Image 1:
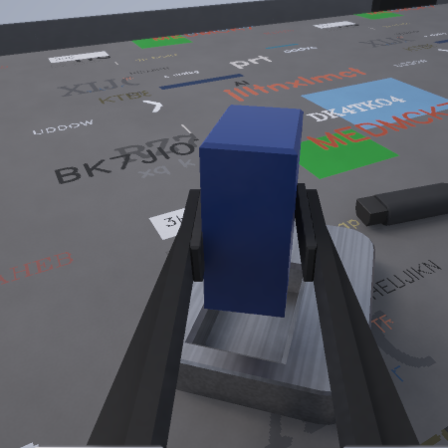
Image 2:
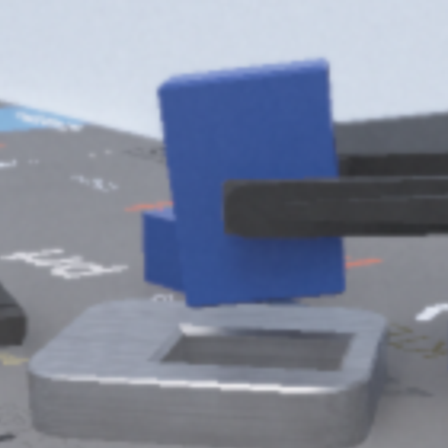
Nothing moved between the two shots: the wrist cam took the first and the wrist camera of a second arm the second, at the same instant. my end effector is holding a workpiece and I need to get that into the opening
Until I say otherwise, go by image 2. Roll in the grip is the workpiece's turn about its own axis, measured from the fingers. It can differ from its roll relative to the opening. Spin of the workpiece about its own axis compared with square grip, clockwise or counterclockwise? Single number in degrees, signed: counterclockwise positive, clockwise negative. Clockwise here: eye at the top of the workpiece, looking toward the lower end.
-8
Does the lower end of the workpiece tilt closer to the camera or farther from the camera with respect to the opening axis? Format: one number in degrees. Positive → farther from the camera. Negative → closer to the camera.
-1
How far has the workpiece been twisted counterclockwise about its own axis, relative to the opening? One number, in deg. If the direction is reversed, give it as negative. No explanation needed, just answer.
7
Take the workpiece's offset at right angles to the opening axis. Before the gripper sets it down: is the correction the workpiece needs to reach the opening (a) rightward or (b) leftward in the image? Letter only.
b
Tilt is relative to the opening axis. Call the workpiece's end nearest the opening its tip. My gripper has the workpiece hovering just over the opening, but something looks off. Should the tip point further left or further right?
Further left.
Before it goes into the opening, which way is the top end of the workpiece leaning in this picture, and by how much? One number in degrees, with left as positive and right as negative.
6°
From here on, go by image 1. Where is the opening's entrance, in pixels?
[253, 300]
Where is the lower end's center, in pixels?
[252, 277]
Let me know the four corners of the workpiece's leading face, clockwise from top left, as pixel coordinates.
[230, 245], [288, 250], [280, 317], [208, 309]
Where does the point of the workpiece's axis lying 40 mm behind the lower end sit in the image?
[257, 141]
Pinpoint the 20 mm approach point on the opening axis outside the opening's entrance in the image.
[253, 248]
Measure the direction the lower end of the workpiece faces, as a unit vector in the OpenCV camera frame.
[-0.03, 0.87, 0.48]
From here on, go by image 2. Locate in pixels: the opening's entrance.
[255, 346]
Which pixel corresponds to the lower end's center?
[268, 291]
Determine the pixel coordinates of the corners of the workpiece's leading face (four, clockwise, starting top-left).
[201, 287], [342, 274], [341, 294], [191, 309]
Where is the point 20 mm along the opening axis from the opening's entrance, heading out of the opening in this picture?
[254, 254]
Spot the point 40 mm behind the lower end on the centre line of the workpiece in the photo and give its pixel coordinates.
[247, 93]
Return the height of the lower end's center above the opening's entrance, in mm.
12.2 mm
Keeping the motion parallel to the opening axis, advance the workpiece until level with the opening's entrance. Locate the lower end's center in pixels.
[269, 346]
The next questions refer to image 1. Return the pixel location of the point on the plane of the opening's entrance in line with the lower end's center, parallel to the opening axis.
[252, 307]
